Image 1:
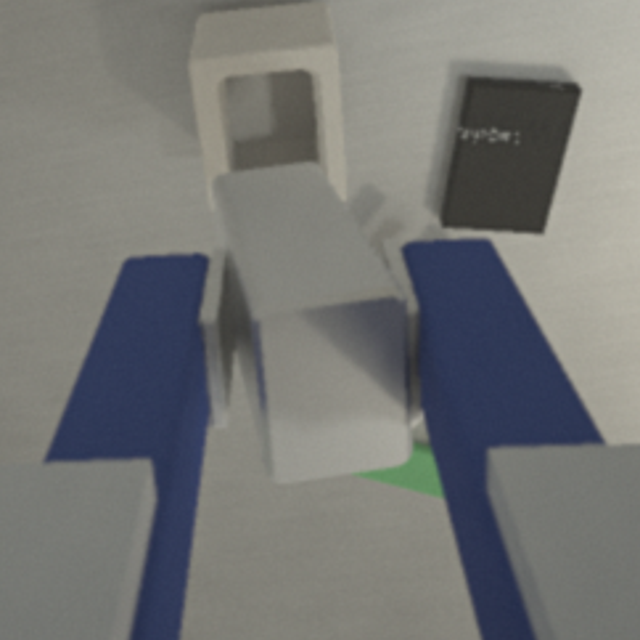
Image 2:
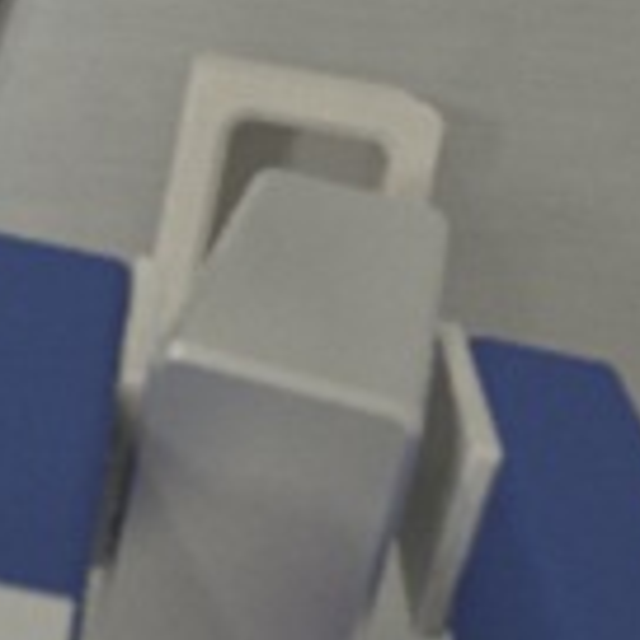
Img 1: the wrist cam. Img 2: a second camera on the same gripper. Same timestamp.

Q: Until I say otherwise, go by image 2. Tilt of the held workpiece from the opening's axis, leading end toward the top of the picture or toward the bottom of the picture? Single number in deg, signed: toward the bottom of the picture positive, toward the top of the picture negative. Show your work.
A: Leading end at [323, 308]
30 mm back along its center line: [280, 440]
If it were straight, that would be at [363, 398]
The difference has a component of 45.8 px toward the bottom of the picture
At about 12.99 px/mm, that's 45.8 / 12.99 = 3.5 mm
Its rear end leans asin(3.5 / 30) = 7° that way, so its leading end points toward the top of the picture
Answer: -7
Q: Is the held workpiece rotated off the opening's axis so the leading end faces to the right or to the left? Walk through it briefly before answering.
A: Leading end at [323, 308]
30 mm back along its center line: [280, 440]
If it were straight, that would be at [363, 398]
The difference has a component of 80.8 px to the left
At about 13.59 px/mm, that's 80.8 / 13.59 = 5.9 mm
Its rear end leans asin(5.9 / 30) = 11° that way, so its leading end points to the right
Answer: right
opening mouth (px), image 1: [270, 134]
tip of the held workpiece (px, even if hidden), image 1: [271, 236]
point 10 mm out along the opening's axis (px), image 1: [270, 158]
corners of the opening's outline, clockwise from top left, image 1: [215, 80], [312, 70], [322, 185], [230, 193]
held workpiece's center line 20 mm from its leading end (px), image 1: [293, 291]
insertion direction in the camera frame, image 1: [0.05, -0.50, 0.87]
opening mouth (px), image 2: [292, 237]
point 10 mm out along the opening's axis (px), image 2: [299, 254]
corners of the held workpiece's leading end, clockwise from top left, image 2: [265, 172], [442, 216], [381, 440], [213, 394]
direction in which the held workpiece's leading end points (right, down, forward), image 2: [0.23, -0.27, 0.94]
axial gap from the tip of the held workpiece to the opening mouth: 36.9 mm
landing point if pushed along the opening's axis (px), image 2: [292, 236]
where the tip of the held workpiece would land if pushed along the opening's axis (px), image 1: [270, 135]
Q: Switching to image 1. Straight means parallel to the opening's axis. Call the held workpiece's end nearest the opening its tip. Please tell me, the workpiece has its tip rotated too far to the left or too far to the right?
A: Too far to the left.
